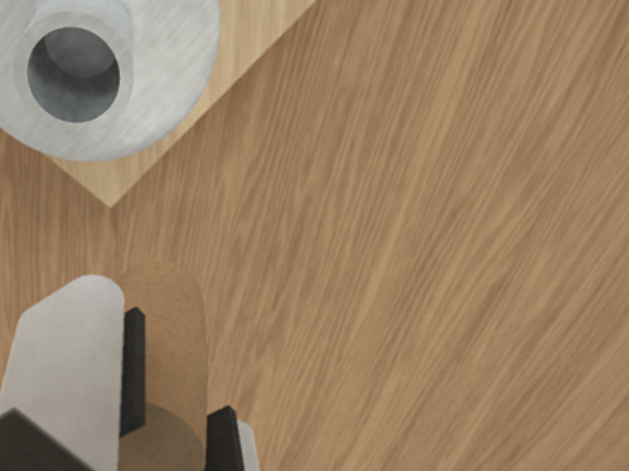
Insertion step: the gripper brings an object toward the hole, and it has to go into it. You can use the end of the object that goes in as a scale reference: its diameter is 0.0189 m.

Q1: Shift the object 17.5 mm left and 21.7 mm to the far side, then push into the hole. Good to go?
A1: No. That move goes the wrong way. Tilt the object's tail end 9° right, pivoting on its leading end. Move the object 17.5 mm left and 21.7 mm to the near side. Then push it straight in.
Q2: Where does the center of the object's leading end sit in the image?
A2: (158, 298)
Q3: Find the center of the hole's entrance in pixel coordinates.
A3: (73, 77)
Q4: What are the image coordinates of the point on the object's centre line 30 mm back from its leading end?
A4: (131, 428)
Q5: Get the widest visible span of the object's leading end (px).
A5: 89 px
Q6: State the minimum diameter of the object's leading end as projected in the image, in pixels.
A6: 72 px
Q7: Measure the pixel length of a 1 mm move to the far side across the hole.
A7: 4.9
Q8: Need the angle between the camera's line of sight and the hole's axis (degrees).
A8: 16°
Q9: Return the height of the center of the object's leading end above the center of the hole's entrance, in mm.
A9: 48.7 mm
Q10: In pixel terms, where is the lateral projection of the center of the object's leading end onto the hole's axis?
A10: (52, 174)
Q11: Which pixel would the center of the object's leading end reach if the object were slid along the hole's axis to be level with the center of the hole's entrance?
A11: (149, 177)
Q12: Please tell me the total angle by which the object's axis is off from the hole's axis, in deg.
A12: 9°
